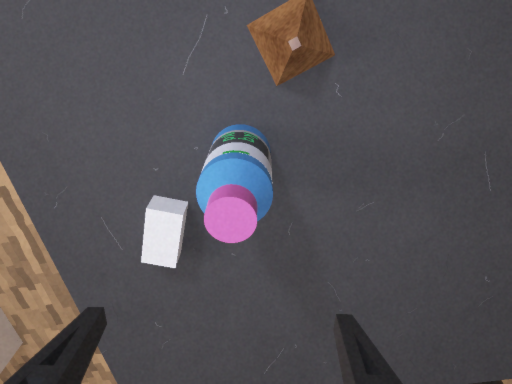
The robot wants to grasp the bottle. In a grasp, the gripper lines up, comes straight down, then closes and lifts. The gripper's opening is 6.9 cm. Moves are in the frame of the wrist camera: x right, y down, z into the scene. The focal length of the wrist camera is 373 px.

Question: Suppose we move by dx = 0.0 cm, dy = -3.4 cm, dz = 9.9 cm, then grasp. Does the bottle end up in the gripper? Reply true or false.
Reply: true

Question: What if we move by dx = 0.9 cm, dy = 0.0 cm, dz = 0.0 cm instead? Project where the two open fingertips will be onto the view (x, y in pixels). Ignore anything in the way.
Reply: (134, 315) and (363, 322)

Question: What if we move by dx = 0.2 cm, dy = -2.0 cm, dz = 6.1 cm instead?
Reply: (162, 230) and (311, 234)

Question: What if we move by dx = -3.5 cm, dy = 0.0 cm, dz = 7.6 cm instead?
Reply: (96, 265) and (233, 269)

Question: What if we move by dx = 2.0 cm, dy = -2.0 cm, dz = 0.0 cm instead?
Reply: (173, 249) and (402, 255)

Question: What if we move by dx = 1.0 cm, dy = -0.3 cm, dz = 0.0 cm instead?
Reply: (137, 306) and (366, 312)

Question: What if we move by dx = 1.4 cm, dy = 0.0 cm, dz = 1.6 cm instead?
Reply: (164, 300) and (364, 305)

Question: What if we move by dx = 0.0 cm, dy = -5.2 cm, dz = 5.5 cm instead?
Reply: (154, 159) and (308, 163)
